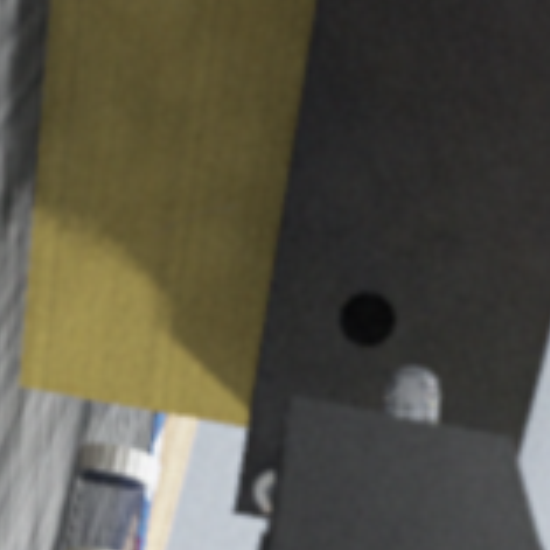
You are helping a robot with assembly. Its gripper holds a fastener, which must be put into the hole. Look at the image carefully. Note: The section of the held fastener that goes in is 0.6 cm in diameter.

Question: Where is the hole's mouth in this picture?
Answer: (367, 319)
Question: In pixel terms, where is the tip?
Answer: (412, 390)
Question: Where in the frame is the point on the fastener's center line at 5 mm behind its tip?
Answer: (411, 403)
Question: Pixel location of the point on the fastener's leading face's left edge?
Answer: (387, 389)
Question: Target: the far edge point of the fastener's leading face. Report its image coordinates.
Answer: (411, 415)
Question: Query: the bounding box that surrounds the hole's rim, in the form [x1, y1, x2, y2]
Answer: [338, 291, 395, 346]
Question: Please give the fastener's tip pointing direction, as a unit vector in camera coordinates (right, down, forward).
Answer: [0.06, -0.38, 0.92]
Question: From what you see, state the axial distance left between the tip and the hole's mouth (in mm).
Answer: 21
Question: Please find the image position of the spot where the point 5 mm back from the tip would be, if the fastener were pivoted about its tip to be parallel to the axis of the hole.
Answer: (412, 407)
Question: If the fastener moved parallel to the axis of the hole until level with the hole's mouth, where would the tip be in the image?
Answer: (413, 331)
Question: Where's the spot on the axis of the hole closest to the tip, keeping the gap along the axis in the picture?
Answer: (361, 377)
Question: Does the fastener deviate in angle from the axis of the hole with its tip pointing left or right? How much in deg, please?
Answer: 1.6° right
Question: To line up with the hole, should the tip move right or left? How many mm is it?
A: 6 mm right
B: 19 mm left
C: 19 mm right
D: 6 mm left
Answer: D
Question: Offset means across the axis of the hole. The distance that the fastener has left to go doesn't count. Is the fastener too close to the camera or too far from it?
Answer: Too far
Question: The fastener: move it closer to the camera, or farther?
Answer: Closer
